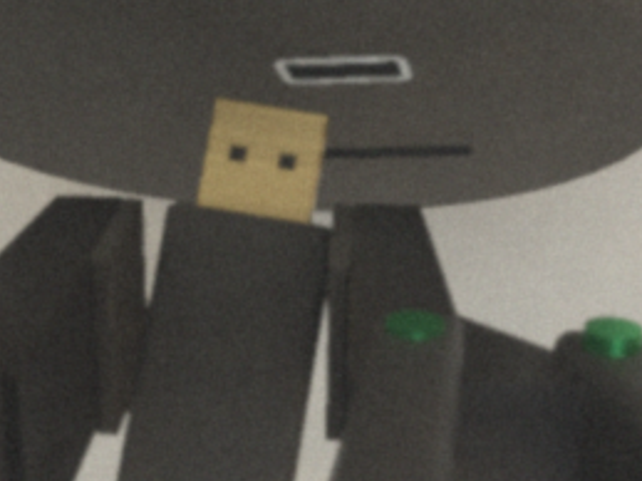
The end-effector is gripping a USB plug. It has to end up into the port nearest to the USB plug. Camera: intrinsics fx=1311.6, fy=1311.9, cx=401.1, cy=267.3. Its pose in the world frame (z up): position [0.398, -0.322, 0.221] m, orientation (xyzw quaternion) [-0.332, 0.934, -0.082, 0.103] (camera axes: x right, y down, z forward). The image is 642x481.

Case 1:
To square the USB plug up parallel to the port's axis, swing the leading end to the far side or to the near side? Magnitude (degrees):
Far side, 6°

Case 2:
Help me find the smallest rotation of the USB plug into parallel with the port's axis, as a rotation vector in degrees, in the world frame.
[3, 2, 9]

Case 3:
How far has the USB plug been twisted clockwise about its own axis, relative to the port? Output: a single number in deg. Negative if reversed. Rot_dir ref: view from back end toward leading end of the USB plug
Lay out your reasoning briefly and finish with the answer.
Across its leading end, its midline runs from [218, 101] to [328, 120]
Matched to the port, that would run from [220, 104] to [327, 117]
So it's rolled about 10° clockwise
Answer: 10

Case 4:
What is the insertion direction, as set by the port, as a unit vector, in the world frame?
[0.63, -0.78, 0.00]

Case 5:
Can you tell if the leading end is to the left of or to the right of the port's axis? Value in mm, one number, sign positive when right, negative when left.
-7.5

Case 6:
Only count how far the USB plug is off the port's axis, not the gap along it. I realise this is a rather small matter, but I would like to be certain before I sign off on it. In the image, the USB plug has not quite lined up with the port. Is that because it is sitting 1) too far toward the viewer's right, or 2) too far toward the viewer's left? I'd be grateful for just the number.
2

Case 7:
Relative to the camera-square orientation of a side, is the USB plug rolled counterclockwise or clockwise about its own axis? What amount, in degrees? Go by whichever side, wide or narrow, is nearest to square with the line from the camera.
Counterclockwise, 6°

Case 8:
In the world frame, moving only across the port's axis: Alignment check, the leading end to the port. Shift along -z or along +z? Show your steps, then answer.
Move right ≈ 7.5 mm, along [-0.76, -0.61, -0.22]
Move to the far side ≈ 1.7 mm, along [0.17, 0.14, -0.98]
z: 7.5 × -0.22 + 1.7 × -0.98 = -3.3 mm
Answer: -z

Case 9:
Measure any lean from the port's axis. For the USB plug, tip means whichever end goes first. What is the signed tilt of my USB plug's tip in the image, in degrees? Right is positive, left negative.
8°

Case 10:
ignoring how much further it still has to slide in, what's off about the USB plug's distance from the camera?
it's too close

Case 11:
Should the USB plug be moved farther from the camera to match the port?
Yes
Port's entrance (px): [343, 70]
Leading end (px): [273, 111]
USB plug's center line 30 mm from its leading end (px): [224, 386]
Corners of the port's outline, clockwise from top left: [281, 63], [397, 59], [404, 76], [292, 80]
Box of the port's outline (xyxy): [281, 59, 404, 80]
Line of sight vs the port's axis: 69°
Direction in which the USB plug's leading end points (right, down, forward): [0.16, -0.98, 0.13]
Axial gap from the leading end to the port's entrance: 5.7 mm
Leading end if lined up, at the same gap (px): [342, 119]
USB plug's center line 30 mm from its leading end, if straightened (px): [261, 387]
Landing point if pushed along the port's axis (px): [275, 60]
